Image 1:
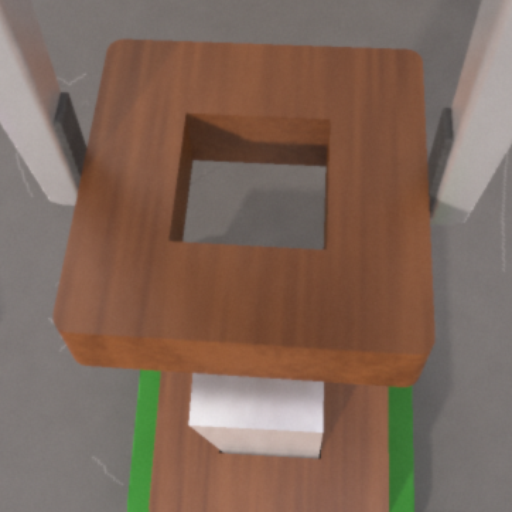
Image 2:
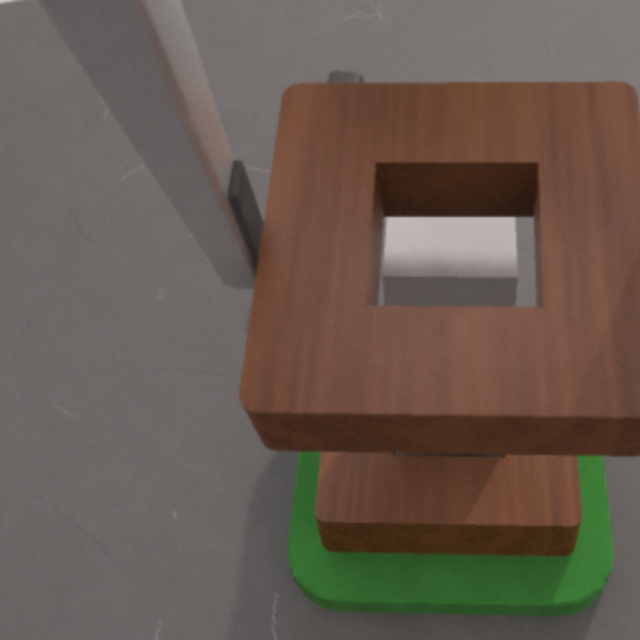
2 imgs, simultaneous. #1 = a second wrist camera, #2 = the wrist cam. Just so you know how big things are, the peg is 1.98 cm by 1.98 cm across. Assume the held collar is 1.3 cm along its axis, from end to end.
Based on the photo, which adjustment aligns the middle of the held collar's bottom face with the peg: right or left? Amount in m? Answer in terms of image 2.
0.001 m left
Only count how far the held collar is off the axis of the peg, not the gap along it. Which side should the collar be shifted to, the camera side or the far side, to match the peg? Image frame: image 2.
The far side, 19 mm.
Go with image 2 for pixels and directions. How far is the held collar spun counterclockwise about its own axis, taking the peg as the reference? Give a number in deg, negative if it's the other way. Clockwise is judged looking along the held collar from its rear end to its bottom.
-1
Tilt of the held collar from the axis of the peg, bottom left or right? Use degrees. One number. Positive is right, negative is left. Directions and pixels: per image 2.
2
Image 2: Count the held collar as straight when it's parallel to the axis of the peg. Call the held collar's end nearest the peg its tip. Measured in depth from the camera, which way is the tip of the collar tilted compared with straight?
Away from the camera
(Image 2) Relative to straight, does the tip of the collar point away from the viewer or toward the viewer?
away
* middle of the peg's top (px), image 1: (258, 360)
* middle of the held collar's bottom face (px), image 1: (254, 222)
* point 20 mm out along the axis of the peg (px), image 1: (250, 334)
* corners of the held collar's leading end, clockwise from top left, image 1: (121, 88), (410, 100), (420, 389), (69, 365)
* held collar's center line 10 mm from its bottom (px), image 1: (253, 187)
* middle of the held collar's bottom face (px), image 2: (457, 282)
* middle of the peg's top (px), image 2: (450, 227)
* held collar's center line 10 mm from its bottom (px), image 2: (455, 242)
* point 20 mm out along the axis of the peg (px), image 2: (451, 128)
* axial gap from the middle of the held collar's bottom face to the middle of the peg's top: 0.010 m
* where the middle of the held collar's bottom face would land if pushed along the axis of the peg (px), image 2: (456, 325)
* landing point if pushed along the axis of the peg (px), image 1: (257, 241)
